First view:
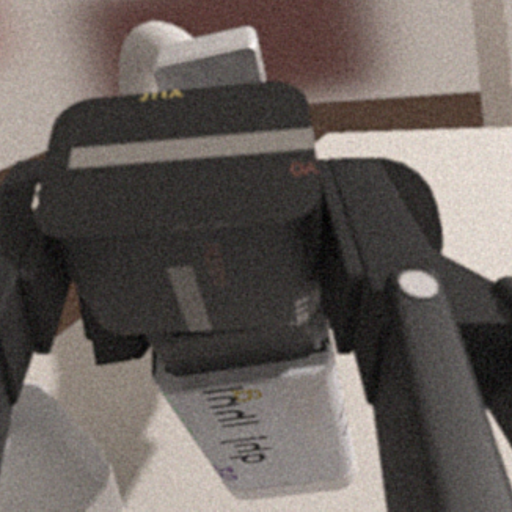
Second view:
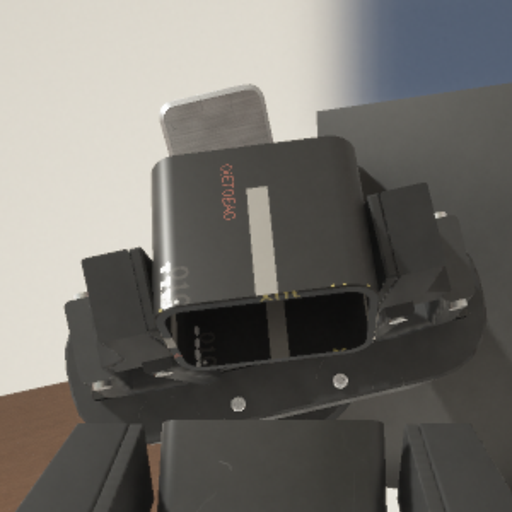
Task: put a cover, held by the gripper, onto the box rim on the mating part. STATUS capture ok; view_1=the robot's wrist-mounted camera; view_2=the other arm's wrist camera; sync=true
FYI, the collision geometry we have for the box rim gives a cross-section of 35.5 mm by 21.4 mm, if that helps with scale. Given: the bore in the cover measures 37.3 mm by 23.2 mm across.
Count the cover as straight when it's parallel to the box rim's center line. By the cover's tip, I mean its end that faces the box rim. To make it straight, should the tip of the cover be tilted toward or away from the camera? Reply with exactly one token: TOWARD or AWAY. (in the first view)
TOWARD

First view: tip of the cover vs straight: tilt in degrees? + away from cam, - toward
+7.0°

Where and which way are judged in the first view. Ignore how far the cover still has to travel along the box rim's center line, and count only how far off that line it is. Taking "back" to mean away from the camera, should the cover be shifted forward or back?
back

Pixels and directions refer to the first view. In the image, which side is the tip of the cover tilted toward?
Left

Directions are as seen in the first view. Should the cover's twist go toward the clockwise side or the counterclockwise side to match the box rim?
counterclockwise
